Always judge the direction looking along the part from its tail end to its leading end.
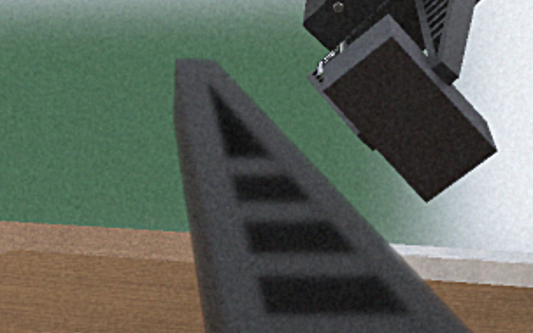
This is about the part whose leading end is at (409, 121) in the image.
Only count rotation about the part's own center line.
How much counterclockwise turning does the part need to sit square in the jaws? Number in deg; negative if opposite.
-4
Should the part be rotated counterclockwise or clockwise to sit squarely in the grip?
clockwise
